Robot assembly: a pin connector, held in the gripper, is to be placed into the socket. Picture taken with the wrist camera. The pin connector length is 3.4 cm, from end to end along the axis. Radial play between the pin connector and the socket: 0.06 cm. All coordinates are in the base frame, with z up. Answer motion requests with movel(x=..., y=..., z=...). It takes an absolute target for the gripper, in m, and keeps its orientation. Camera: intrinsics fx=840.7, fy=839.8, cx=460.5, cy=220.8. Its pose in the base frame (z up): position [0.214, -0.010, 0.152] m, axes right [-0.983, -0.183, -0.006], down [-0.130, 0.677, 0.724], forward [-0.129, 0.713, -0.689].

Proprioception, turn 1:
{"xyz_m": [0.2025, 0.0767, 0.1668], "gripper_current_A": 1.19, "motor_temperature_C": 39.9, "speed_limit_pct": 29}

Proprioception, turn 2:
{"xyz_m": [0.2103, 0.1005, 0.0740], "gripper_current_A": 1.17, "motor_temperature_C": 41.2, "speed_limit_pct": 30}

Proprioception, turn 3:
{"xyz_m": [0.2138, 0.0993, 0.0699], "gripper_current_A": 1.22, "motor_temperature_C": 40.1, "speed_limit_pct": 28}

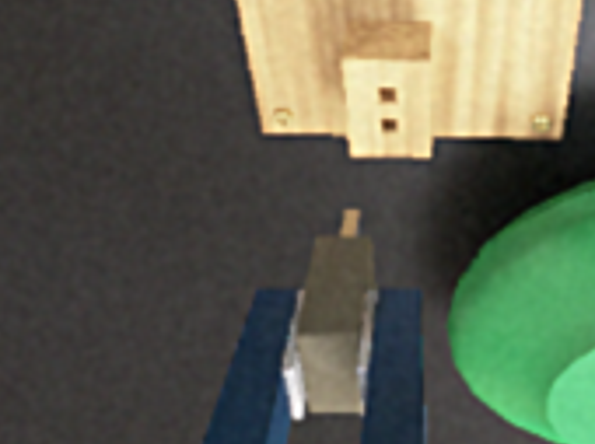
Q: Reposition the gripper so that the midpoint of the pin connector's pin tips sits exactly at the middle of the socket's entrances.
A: movel(x=0.2102, y=0.0974, z=0.0369)

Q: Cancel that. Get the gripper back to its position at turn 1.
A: movel(x=0.2025, y=0.0767, z=0.1668)
